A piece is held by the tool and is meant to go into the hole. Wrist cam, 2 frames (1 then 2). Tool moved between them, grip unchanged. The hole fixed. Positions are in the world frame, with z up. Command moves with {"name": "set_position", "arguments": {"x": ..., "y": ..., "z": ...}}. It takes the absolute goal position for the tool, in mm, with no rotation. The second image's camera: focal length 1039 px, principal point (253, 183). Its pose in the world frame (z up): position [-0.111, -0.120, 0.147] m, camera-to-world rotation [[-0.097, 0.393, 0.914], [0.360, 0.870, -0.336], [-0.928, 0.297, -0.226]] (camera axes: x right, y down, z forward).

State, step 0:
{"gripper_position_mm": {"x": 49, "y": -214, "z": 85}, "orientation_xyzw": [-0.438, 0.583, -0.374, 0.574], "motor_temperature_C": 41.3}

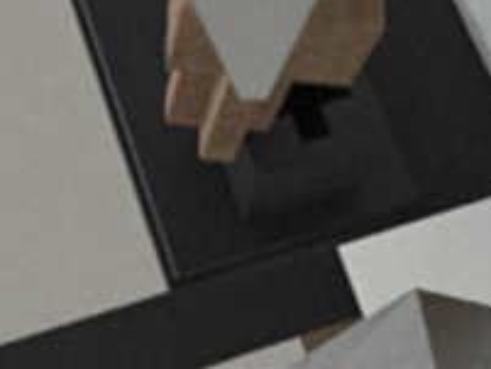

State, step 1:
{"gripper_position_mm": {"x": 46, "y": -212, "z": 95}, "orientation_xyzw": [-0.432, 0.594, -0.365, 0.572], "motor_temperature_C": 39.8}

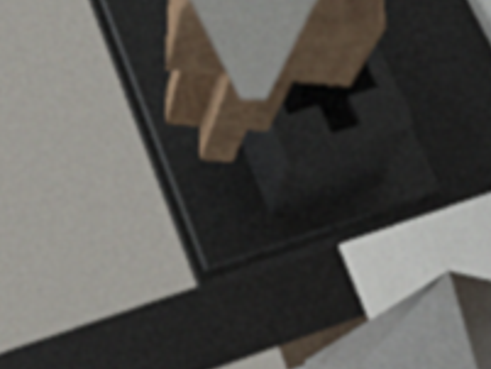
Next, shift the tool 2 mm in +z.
{"name": "set_position", "arguments": {"x": 46, "y": -212, "z": 97}}
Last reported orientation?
[-0.432, 0.594, -0.365, 0.572]
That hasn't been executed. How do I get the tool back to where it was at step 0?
{"name": "set_position", "arguments": {"x": 49, "y": -214, "z": 85}}
